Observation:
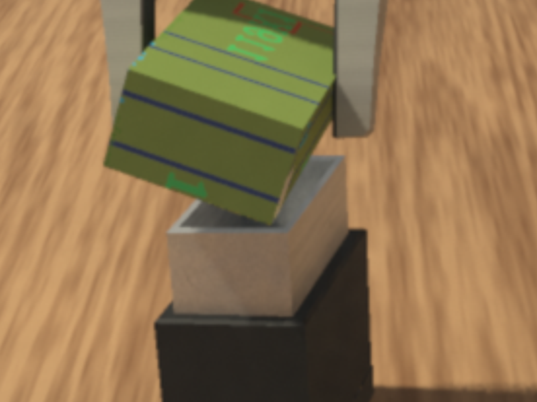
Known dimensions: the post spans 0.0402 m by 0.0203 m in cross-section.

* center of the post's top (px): [259, 192]
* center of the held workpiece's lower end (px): [223, 144]
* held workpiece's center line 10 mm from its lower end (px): [241, 83]
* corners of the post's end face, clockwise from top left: [234, 156], [345, 155], [287, 233], [166, 232]
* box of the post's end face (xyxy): [166, 155, 345, 233]
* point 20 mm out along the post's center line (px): [251, 74]
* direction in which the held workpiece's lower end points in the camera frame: [-0.21, 0.77, 0.60]
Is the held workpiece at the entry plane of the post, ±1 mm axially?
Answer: no
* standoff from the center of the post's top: 16 mm
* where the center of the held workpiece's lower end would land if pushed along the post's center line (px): [230, 241]
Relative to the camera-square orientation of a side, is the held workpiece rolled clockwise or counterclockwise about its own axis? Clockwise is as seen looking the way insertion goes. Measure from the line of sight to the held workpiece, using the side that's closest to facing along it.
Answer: clockwise
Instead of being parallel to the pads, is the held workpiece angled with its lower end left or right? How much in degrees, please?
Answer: 21.3 degrees left
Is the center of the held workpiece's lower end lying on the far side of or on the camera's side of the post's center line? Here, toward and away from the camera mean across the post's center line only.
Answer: camera's side
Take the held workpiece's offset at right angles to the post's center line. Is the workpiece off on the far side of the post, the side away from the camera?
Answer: No
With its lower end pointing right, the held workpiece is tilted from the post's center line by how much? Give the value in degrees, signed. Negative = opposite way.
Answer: -20.2
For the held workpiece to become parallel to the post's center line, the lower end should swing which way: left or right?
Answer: right
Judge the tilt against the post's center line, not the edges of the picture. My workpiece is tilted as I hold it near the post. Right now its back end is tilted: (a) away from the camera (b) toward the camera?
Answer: b
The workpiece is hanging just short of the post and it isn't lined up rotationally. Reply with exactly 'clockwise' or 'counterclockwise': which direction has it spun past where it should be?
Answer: counterclockwise
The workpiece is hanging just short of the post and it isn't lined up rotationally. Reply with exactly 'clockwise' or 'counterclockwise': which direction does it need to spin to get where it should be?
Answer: clockwise
